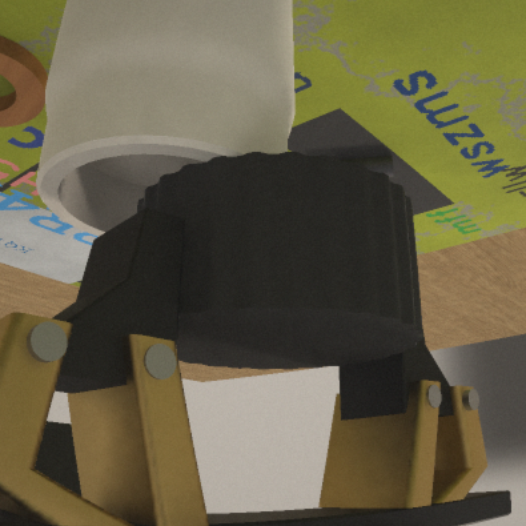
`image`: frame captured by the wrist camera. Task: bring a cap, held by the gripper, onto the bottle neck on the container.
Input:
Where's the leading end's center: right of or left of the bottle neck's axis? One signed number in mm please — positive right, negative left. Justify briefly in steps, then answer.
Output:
Leading end at (274, 219), bottle neck at (161, 205)
Gap along the axis ≈ 0.1 mm
Pushed straight on, it lands at (274, 218)
Its miss has a component of 114.5 px right
Scale that way ≈ 5.56 px/mm
Offset = 114.5 / 5.56 = 20.6 mm
Answer: +20.6

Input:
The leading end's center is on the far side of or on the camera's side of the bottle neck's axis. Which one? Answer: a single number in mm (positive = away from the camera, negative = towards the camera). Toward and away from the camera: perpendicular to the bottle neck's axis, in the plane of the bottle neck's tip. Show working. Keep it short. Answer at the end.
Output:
Leading end at (274, 219), bottle neck at (161, 205)
Gap along the axis ≈ 0.1 mm
Pushed straight on, it lands at (274, 218)
Its miss has a component of 9.3 px away from the camera
Scale that way ≈ 2.26 px/mm
Offset = 9.3 / 2.26 = 4.1 mm
Answer: +4.1

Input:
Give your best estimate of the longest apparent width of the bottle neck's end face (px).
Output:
242

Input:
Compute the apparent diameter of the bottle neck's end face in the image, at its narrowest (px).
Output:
103

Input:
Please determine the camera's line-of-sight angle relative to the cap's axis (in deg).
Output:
67
